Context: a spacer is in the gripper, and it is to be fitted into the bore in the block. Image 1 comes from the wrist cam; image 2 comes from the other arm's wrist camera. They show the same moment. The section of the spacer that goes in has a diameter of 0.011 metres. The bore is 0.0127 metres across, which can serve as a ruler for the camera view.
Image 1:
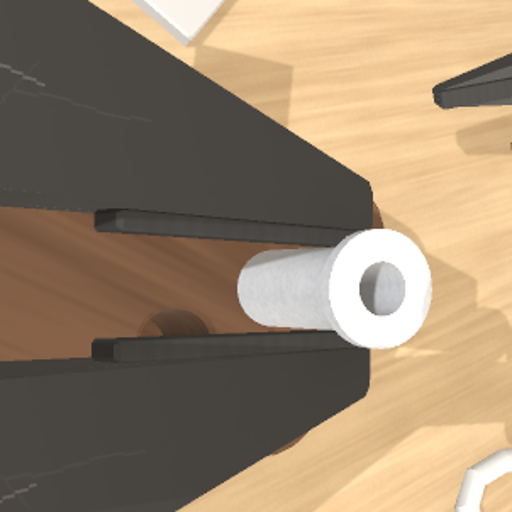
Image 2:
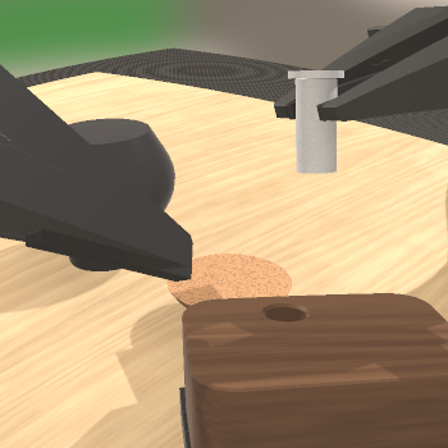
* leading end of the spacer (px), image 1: (274, 288)
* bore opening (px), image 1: (177, 343)
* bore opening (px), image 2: (285, 312)
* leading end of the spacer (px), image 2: (316, 170)
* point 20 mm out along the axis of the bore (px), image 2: (288, 248)
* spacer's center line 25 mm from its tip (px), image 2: (316, 80)
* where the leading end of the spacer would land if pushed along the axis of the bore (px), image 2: (307, 317)
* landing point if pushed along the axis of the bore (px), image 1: (160, 305)
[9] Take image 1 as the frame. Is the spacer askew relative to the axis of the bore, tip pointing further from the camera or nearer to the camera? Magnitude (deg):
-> nearer, 1.2 deg
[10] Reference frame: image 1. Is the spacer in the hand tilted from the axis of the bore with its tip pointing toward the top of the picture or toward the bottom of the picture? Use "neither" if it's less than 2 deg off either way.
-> up
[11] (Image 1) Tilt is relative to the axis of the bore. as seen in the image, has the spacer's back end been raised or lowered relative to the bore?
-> it's been lowered.
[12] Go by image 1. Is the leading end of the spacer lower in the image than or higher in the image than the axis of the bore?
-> higher
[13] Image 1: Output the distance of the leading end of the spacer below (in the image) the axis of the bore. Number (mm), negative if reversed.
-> -7
